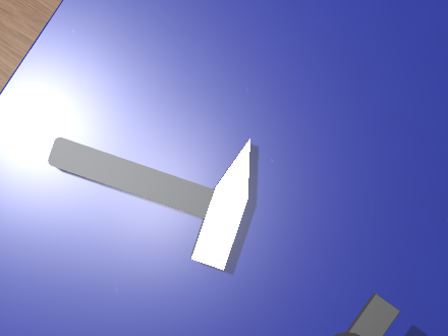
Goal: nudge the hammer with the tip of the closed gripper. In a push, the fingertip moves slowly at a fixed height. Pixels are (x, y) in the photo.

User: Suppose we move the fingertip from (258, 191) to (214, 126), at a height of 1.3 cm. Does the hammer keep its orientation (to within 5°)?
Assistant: No

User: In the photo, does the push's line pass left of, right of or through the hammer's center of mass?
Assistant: Right of it

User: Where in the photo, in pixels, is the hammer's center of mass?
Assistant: (216, 210)
